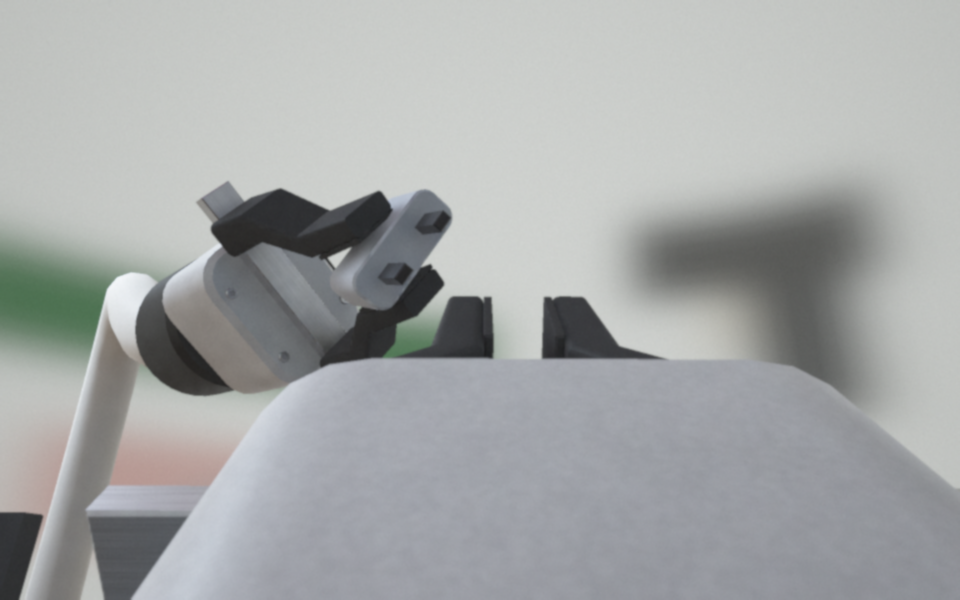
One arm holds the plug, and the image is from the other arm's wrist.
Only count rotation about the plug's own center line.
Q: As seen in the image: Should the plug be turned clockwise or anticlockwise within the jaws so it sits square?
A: Clockwise
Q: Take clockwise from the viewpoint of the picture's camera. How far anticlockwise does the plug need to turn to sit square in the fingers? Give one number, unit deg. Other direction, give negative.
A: -15.0
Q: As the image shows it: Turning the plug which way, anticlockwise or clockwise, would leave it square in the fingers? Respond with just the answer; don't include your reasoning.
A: Clockwise
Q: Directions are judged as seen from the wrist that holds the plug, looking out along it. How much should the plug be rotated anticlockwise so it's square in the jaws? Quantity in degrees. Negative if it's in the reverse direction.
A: 15.0
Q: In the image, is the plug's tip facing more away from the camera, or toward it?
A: Toward
